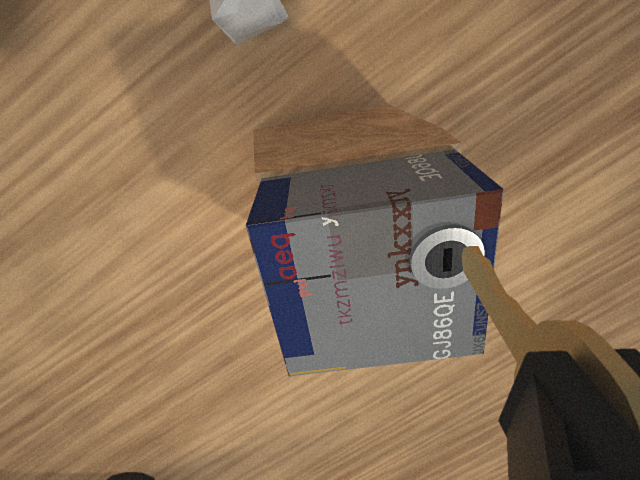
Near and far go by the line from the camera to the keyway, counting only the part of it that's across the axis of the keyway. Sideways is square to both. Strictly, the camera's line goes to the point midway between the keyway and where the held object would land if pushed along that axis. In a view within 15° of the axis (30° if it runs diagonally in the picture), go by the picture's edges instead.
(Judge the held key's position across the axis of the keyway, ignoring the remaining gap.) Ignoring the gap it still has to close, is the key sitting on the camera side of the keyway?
Yes
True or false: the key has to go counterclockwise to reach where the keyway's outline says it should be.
True.
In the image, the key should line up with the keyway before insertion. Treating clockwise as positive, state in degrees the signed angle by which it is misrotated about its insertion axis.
+8.5°
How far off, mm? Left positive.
-5.7 mm
